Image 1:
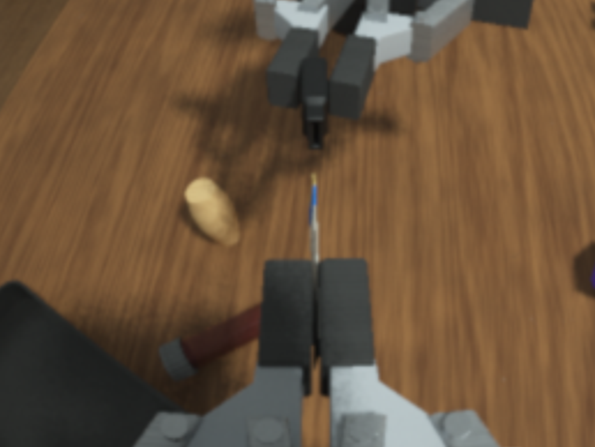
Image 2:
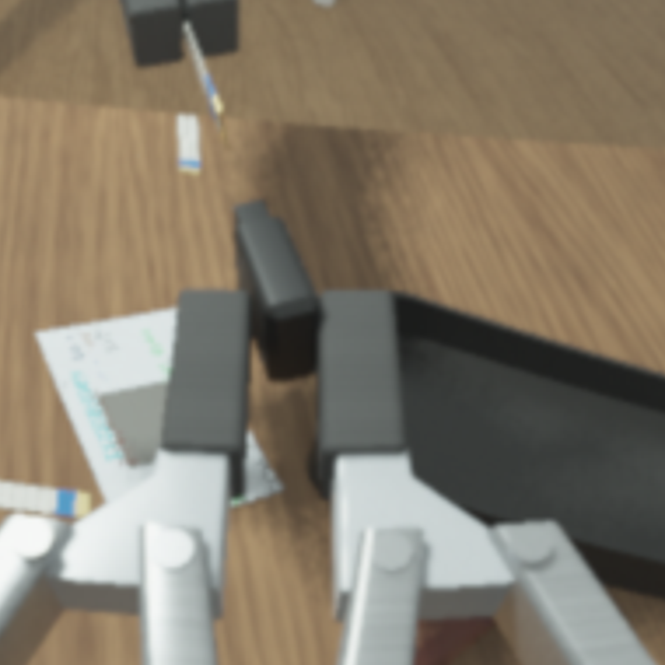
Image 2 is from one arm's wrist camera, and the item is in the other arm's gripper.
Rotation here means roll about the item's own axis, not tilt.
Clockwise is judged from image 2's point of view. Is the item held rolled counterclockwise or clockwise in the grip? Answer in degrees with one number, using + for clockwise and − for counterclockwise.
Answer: -7
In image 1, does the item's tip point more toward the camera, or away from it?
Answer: away
